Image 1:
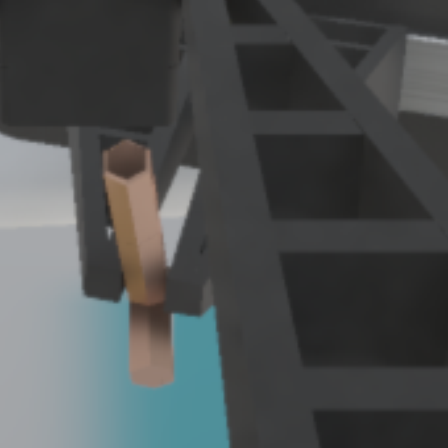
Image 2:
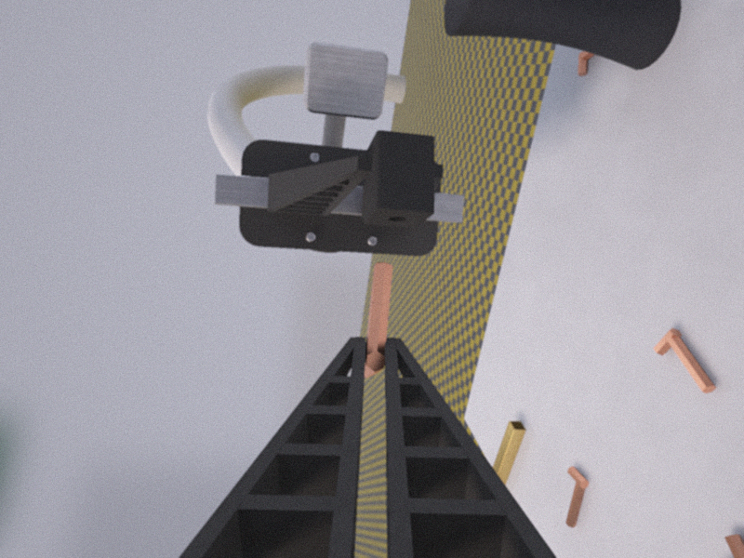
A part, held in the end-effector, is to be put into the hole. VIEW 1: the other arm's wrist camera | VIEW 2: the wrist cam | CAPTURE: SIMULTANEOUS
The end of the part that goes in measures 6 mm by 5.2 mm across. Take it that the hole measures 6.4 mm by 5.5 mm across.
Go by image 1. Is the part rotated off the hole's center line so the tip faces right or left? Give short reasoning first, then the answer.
Tip at x=126, y=160
30 mm back along its center line: x=150, y=294
If it were straight, that would be at x=123, y=333
The difference has a component of 27.6 px right
At about 7.98 px/mm, that's 27.6 / 7.98 = 3.5 mm
Its tail end leans asin(3.5 / 30) = 7° that way, so its tip points left
=> Left
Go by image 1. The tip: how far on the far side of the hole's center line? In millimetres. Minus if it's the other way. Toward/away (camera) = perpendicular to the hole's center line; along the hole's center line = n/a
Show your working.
Image 1: tip at x=126, y=160, hole at x=88, y=64
Image 2: tip at x=383, y=265, hole at x=397, y=219
Let g be the gap along the axis, d the offset away from image 1's camera, and s the offset to the right in image 1
s ≈ 4.3 mm
In image 1 it looks 10.6 mm out along the axis: 0.73 g - 0.68 d + 0.01 s = 10.6
In image 2 it looks 13.9 mm out along the axis: 0.97 g - 0.25 d - 0.06 s = 13.9
Solving: g = 14.6 mm, d = 0.2 mm
=> 0.2
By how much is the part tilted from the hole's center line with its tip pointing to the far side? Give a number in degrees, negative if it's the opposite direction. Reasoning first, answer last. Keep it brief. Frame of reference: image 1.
Tip at x=126, y=160
30 mm back along its center line: x=150, y=294
If it were straight, that would be at x=123, y=333
The difference has a component of 36.3 px to the far side
At about 6.75 px/mm, that's 36.3 / 6.75 = 5.4 mm
Its tail end leans asin(5.4 / 30) = 10° that way, so its tip points to the near side
=> -10
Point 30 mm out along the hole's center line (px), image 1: x=88, y=254
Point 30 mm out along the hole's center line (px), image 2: x=396, y=315
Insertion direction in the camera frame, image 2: [0.02, -0.99, 0.12]
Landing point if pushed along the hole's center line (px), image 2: x=384, y=217
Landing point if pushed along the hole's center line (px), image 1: x=128, y=62
